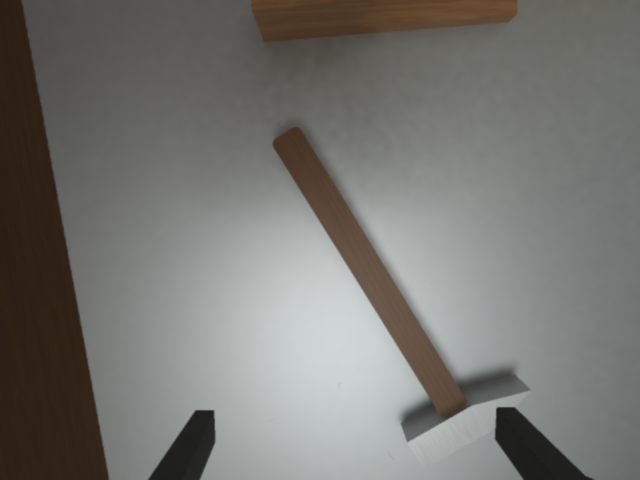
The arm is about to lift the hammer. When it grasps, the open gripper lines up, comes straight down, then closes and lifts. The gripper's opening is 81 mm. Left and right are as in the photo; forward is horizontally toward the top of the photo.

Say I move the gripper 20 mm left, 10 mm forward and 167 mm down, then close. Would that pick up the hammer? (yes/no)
no

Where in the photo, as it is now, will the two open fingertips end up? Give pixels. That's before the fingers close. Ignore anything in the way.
(248, 272) and (363, 271)
